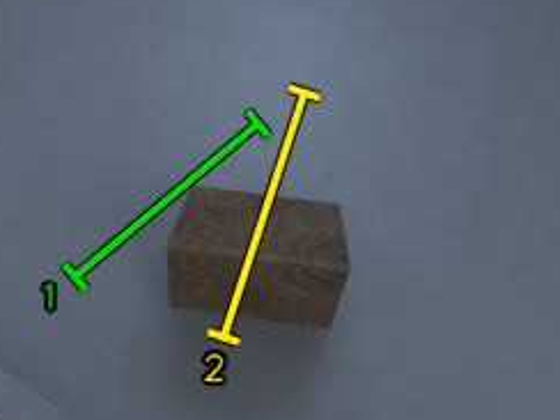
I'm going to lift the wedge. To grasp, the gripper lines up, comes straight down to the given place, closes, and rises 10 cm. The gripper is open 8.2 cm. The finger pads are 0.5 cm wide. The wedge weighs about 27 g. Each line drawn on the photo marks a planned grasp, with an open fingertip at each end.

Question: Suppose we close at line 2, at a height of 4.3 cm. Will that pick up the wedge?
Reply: No
